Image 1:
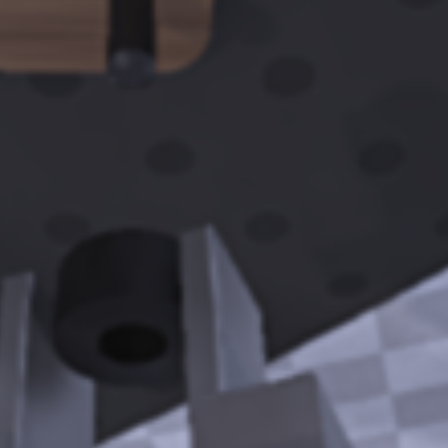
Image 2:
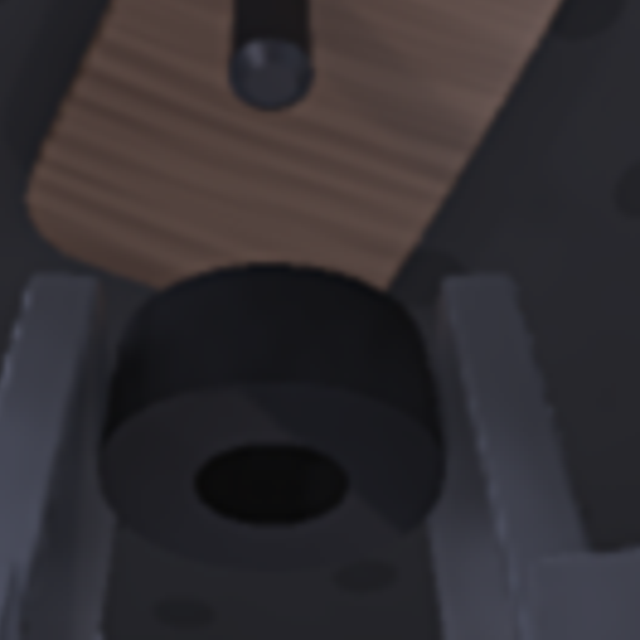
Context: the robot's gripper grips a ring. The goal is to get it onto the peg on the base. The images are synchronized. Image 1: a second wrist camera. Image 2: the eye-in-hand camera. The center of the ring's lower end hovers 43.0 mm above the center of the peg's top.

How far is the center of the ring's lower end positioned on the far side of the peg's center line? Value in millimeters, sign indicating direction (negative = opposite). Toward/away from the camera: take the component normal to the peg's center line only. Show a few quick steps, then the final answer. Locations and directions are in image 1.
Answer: Image 1: leading end at (133, 277), peg at (131, 76)
Image 2: leading end at (271, 365), peg at (271, 84)
Let g be the gap along the axis, d the offset away from image 1's camera, and s the offset to the right in image 1
s ≈ 0.1 mm
In image 1 it looks 28.8 mm out along the axis: 0.66 g + 0.75 d = 28.8
In image 2 it looks 21.5 mm out along the axis: 0.51 g - 0.8 d - 0.32 s = 21.5
Solving: g = 43.0 mm, d = 0.5 mm
Final answer: 0.5
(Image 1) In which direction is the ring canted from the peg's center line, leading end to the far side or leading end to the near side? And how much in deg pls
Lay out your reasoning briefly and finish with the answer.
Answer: If it were straight, the ring would be seen about 53° from end-on
It's seen about 51° from end-on
Its rear end leans 53 - 51 = 2° to the near side, so its leading end points to the far side
Final answer: 2° to the far side
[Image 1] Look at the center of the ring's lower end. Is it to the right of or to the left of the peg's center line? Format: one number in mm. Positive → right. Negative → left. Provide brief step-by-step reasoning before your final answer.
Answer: Leading end at (133, 277), peg at (131, 76)
Gap along the axis ≈ 43.0 mm
Pushed straight on, it lands at (132, 79)
Its miss has a component of 0.8 px right
Scale that way ≈ 5.75 px/mm
Offset = 0.8 / 5.75 = 0.1 mm
Final answer: 0.1
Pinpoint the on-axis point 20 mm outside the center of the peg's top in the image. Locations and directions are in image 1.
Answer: (132, 159)
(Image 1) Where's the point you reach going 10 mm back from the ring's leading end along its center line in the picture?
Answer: (132, 334)
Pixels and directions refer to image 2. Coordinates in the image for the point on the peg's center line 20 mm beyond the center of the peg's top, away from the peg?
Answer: (270, 195)
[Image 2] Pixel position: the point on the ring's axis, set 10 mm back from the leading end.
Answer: (271, 466)
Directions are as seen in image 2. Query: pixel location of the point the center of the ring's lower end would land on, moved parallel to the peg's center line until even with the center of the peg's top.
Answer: (272, 79)
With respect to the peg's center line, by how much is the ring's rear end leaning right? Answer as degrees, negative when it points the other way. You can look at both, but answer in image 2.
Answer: 0
